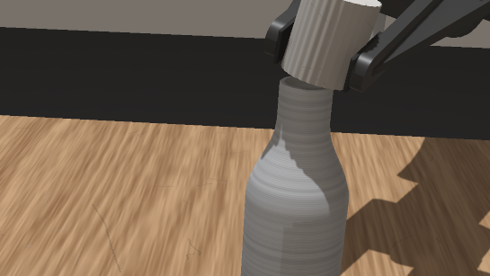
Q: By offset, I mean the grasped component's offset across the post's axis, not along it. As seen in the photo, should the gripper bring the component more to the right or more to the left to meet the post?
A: It should bring it more to the left.
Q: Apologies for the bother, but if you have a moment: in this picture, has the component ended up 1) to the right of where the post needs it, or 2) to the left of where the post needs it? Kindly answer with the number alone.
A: 1
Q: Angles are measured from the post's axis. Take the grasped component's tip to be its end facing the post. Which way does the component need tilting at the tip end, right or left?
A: Right
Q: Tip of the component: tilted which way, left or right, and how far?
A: 13° to the left
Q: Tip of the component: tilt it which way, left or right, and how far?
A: 13° to the right
